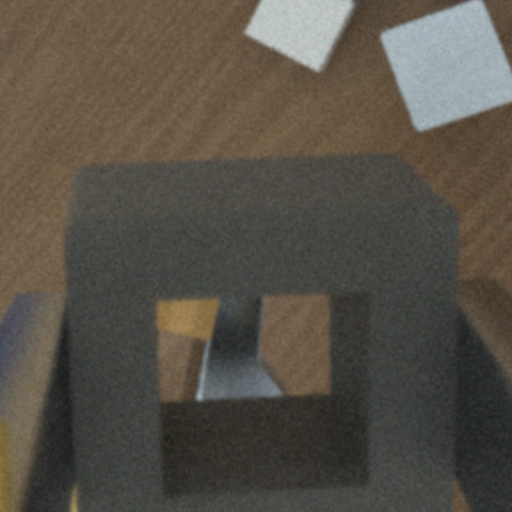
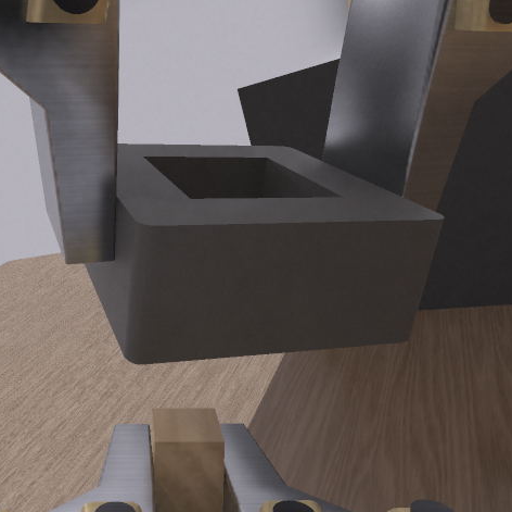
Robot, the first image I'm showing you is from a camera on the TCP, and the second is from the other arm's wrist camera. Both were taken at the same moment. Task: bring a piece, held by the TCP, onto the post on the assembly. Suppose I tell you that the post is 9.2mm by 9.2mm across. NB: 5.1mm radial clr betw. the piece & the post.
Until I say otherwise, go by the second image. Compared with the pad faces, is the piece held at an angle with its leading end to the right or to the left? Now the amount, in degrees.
3° left
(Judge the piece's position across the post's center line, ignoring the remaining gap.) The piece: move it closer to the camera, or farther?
Closer
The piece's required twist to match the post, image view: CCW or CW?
CW
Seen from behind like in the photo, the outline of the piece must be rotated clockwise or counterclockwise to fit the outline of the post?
clockwise
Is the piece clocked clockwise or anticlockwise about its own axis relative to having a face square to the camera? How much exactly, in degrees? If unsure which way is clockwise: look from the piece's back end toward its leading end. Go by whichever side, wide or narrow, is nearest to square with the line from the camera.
26° anticlockwise
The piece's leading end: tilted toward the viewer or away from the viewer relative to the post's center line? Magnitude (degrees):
10° away
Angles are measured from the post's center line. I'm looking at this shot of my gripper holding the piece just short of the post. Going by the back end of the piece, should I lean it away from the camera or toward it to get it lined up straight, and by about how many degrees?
Away from the camera, 10°
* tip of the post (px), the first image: (183, 297)
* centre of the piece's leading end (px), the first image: (241, 315)
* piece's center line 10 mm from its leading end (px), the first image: (255, 363)
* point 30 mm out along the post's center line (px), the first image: (195, 377)
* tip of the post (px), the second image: (186, 424)
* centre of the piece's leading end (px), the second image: (218, 283)
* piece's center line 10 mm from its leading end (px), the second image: (228, 216)
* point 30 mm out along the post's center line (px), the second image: (188, 209)
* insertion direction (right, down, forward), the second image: [0.01, 0.98, 0.18]
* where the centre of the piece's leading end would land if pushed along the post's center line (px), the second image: (216, 409)
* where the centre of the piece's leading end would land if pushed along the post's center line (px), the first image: (226, 274)
